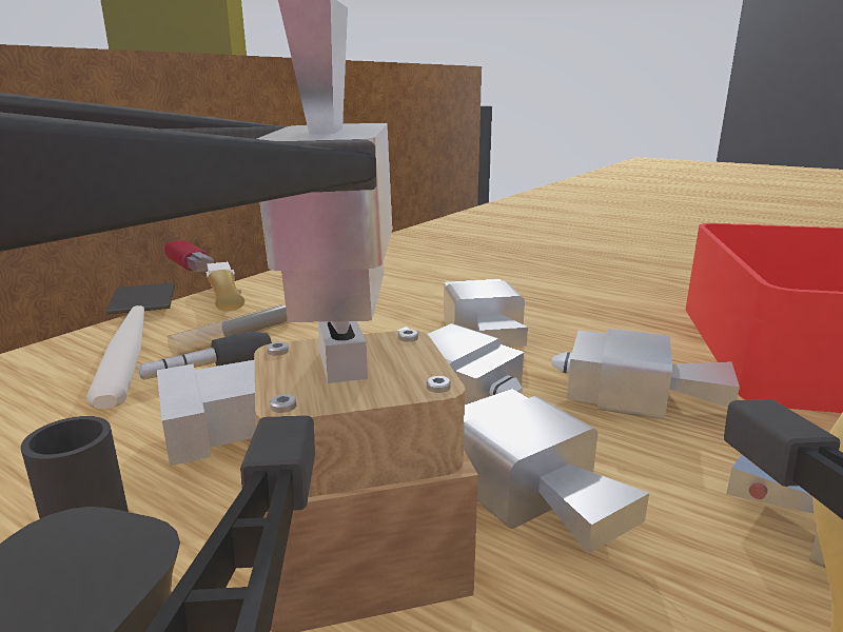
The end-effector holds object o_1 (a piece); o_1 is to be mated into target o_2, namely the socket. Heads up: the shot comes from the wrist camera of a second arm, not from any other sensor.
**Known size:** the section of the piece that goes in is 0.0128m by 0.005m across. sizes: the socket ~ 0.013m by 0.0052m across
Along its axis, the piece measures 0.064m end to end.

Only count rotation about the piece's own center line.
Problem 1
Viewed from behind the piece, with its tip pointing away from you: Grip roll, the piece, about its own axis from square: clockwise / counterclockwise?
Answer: Clockwise
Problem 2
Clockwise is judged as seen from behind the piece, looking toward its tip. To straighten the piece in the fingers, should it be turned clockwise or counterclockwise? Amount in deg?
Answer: Counterclockwise, 16 degrees
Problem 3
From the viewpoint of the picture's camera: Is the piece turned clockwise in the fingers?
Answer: Yes
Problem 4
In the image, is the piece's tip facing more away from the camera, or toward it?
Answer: Away
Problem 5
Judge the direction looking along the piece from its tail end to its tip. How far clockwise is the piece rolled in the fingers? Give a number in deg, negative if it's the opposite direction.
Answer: +16
